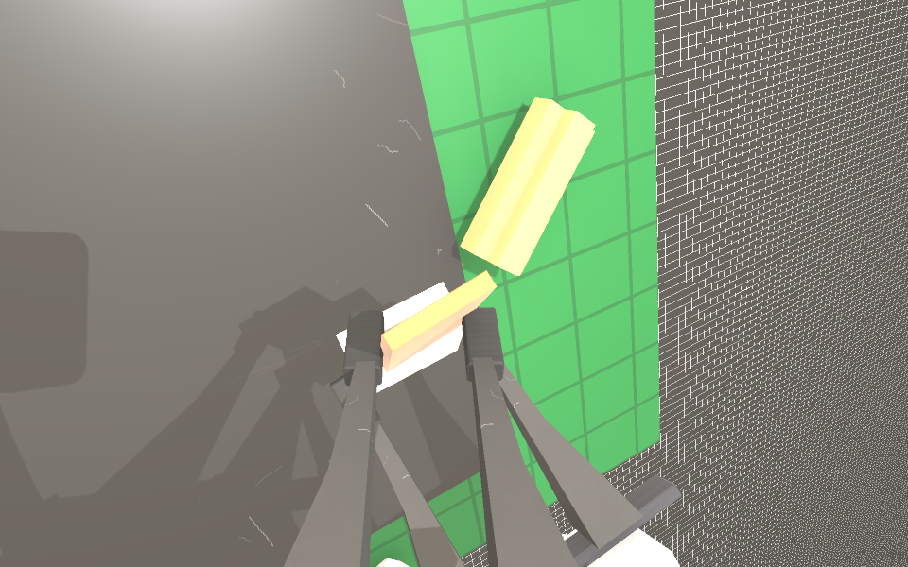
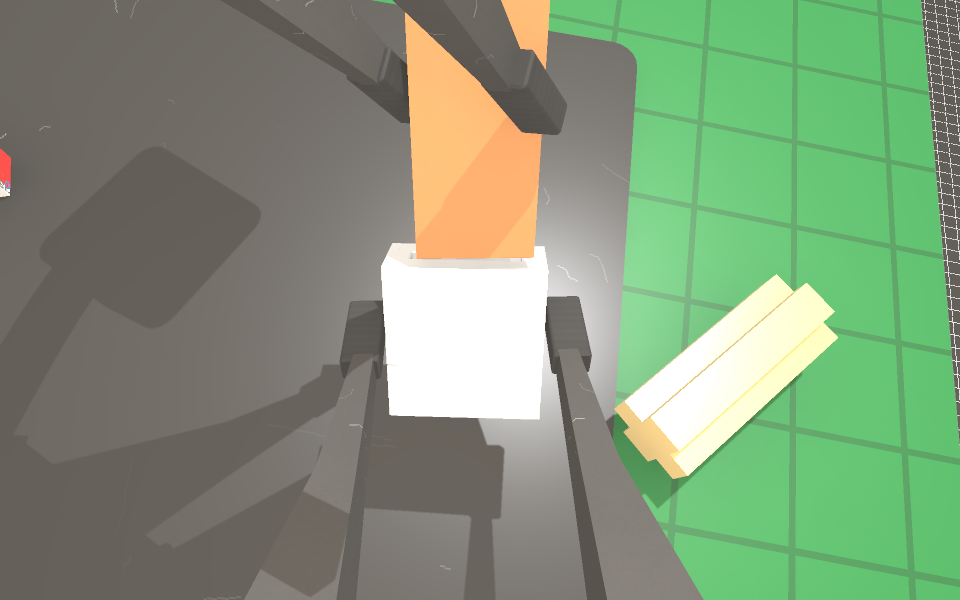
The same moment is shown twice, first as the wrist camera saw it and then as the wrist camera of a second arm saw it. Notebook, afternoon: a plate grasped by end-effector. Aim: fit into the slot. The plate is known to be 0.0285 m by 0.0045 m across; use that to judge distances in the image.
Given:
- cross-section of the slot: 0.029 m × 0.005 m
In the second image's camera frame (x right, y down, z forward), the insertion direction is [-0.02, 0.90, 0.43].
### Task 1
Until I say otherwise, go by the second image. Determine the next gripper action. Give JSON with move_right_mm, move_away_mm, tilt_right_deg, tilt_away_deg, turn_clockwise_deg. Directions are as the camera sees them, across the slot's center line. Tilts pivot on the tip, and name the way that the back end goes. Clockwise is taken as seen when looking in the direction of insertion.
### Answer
{"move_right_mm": -2.2, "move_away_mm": 8.2, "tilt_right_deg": 0, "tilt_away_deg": 7, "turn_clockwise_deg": 5}
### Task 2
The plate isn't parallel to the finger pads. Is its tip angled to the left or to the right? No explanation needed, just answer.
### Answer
Left
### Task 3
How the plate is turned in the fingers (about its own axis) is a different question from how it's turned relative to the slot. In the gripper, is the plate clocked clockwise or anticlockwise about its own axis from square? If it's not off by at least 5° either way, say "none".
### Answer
Anticlockwise
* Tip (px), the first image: [419, 344]
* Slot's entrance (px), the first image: [401, 329]
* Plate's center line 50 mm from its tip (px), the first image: [433, 321]
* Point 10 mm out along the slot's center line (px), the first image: [401, 322]
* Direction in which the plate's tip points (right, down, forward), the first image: [-0.14, 0.21, 0.97]
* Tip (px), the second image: [475, 254]
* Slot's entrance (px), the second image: [466, 256]
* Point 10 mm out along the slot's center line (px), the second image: [466, 219]
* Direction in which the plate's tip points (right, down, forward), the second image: [-0.02, 0.85, 0.53]
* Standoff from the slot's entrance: 3.6 mm
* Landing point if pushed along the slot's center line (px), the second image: [475, 268]
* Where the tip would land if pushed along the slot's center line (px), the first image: [419, 346]
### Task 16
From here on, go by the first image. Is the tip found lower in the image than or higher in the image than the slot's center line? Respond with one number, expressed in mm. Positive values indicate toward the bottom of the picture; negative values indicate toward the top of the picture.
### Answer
5.9
